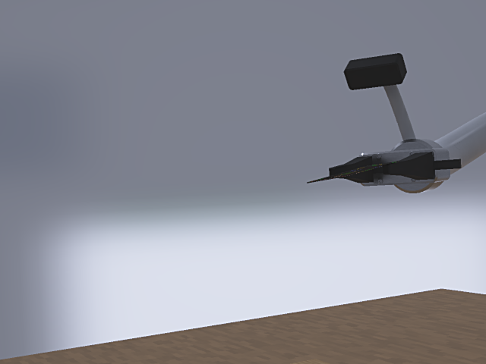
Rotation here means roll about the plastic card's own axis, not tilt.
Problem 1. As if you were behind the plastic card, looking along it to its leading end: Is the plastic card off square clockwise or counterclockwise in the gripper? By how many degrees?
clockwise, 11°
